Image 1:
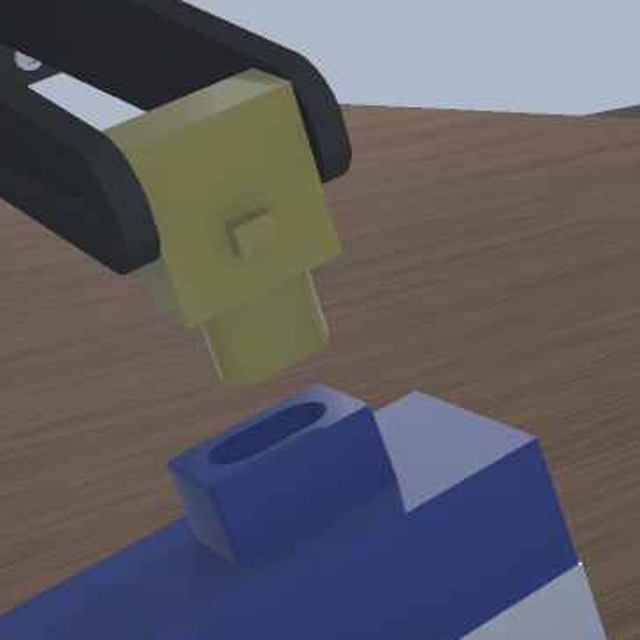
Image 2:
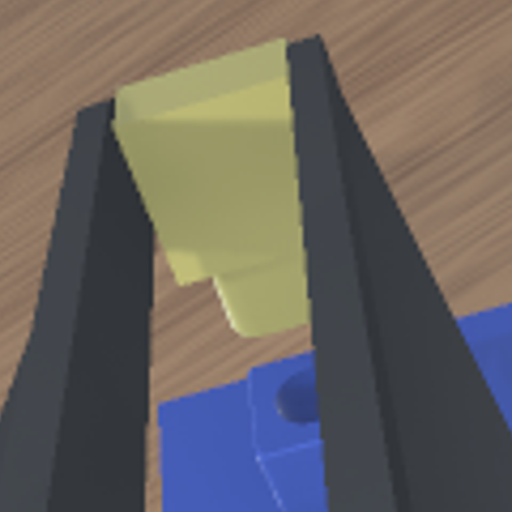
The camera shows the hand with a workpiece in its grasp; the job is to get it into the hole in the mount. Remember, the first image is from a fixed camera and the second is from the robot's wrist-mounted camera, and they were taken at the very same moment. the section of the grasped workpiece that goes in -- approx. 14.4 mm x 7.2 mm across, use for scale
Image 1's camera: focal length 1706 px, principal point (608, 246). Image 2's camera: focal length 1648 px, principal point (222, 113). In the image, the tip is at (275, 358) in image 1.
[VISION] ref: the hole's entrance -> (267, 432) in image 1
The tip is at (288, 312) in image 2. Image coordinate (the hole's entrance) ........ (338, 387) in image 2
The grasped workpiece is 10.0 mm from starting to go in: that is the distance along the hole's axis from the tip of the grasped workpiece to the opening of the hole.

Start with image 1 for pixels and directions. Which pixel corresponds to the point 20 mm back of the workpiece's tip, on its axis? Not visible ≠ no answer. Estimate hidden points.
(227, 213)

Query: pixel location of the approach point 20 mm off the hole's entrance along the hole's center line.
(211, 290)

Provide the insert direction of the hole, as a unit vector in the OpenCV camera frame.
[0.28, 0.91, 0.32]

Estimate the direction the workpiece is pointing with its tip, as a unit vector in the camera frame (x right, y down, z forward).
[0.20, 0.88, 0.43]

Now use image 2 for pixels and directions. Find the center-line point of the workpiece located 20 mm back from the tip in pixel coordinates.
(238, 179)

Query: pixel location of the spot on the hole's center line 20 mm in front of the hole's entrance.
(291, 273)

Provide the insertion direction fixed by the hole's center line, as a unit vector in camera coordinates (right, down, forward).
[0.32, 0.76, 0.57]

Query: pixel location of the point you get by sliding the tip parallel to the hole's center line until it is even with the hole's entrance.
(311, 366)

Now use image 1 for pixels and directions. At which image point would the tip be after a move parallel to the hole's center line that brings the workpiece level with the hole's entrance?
(303, 429)

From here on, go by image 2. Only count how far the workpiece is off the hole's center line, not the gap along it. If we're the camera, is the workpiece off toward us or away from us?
away from us

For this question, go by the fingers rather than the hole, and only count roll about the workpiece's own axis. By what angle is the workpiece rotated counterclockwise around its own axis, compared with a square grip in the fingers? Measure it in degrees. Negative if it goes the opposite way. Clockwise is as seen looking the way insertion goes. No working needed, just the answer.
0

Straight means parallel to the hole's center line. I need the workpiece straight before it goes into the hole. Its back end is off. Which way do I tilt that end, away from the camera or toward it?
Toward the camera.

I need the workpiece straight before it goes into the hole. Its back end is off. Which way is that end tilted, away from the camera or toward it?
Away from the camera.

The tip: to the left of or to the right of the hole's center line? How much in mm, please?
left, 2.1 mm

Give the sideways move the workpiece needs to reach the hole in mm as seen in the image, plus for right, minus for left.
+2.1 mm
